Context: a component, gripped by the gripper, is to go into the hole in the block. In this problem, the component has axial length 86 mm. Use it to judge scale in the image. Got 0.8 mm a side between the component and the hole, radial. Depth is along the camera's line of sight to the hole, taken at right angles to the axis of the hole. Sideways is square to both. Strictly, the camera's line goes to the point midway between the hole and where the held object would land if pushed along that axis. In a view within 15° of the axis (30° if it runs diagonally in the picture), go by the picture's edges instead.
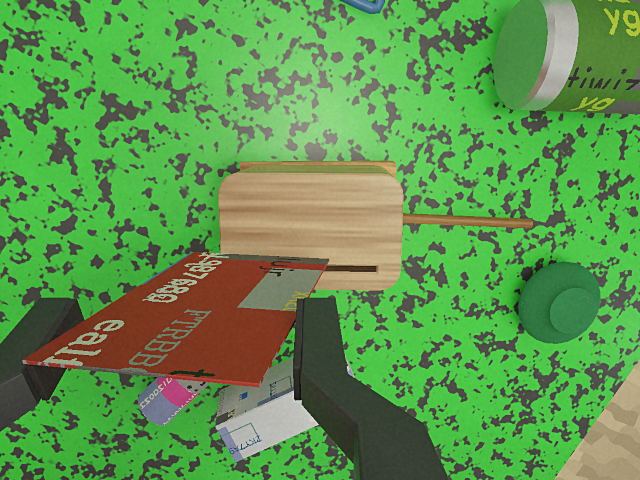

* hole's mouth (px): (307, 268)
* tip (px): (258, 256)
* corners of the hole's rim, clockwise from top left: (239, 264), (376, 266), (376, 272), (239, 270)
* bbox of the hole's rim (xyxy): [239, 264, 376, 272]
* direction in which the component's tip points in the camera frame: [0.18, -0.25, 0.95]
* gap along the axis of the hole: 12.8 mm
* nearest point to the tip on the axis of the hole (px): (304, 277)
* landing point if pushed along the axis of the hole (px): (264, 248)
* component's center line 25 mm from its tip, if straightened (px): (245, 275)

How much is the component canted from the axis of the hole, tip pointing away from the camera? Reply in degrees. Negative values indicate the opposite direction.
-5

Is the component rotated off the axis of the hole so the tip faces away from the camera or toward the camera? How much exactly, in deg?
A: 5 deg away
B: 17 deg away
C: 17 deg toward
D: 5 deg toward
D

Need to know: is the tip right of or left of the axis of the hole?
left

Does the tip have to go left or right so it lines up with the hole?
right

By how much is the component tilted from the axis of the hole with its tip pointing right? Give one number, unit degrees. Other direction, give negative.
5

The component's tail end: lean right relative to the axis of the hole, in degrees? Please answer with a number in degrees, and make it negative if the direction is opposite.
-5
